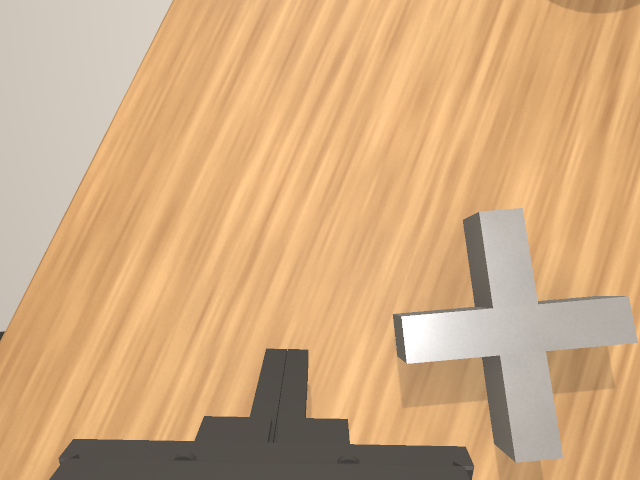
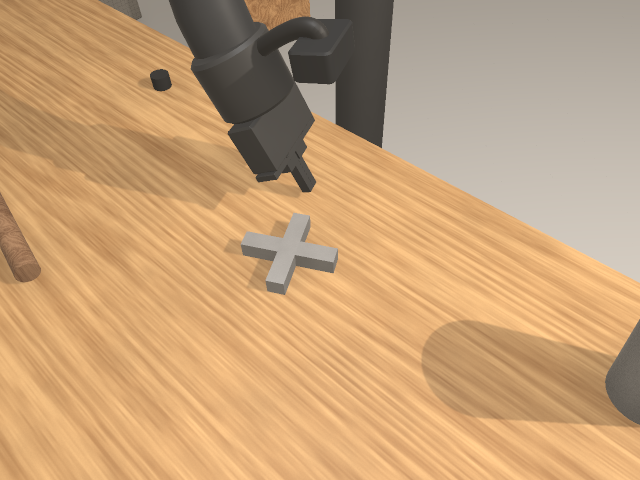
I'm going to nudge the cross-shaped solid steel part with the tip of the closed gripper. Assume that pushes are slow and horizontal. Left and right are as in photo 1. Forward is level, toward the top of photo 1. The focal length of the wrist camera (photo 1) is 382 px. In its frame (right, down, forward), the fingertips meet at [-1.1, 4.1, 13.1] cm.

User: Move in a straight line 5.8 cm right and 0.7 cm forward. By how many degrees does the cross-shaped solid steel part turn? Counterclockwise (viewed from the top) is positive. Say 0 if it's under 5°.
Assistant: 0

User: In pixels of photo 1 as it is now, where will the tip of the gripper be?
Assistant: [454, 337]

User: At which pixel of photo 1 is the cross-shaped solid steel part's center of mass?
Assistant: [508, 327]
